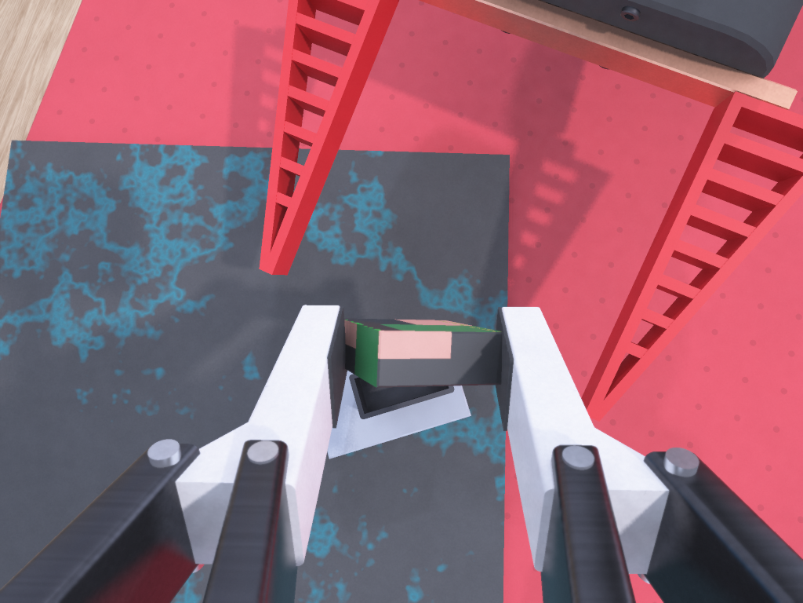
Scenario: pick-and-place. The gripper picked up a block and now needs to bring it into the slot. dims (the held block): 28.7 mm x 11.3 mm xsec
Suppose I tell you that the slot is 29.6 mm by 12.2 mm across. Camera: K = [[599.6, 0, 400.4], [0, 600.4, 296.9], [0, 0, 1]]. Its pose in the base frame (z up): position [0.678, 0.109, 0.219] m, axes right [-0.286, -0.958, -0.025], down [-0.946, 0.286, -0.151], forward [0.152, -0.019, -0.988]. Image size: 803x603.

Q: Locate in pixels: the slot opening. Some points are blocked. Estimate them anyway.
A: [401, 383]
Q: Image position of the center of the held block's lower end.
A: [392, 341]
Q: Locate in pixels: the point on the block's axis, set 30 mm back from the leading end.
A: [442, 358]
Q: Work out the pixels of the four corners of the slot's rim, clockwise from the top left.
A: [354, 378], [438, 353], [449, 388], [364, 414]
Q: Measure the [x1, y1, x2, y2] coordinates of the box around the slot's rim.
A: [354, 353, 449, 414]
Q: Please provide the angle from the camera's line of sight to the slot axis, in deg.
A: 1°
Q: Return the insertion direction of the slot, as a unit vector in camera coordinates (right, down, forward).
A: [0.03, 0.15, 0.99]
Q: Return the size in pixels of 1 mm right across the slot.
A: 3.0
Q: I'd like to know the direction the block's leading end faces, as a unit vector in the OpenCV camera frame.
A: [-0.36, -0.05, 0.93]
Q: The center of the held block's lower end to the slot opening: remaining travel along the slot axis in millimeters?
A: Can't tell exactly when looking along the axis: about 42 to 63 mm. A side view would settle it.
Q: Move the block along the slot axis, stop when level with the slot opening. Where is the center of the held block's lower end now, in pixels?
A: [398, 353]
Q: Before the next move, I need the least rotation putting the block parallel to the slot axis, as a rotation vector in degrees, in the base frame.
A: [-18, 17, 0]
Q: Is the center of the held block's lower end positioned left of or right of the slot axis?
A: left
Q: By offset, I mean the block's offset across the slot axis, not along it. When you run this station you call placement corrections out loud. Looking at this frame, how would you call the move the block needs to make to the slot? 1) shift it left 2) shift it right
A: 2
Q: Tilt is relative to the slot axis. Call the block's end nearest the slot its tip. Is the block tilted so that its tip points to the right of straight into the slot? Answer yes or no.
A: no
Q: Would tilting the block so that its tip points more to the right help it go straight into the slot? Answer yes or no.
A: yes
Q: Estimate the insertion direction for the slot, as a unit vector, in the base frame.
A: [0.00, 0.00, -1.00]
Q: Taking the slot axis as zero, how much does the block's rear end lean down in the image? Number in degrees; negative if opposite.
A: 11
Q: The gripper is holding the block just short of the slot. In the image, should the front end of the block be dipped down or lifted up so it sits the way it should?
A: down
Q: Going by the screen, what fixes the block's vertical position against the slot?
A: Bring it lower
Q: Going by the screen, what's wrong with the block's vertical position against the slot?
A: It's high
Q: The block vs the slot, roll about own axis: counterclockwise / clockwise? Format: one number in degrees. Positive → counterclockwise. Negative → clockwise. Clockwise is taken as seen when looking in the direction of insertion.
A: -18
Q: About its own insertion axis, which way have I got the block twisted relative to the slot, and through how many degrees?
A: Clockwise, through 18 degrees.
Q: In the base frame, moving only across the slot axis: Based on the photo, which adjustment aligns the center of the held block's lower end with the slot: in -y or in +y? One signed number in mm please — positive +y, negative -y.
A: 2
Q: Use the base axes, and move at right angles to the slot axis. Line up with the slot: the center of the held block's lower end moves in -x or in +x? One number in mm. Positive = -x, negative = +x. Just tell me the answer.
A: 10
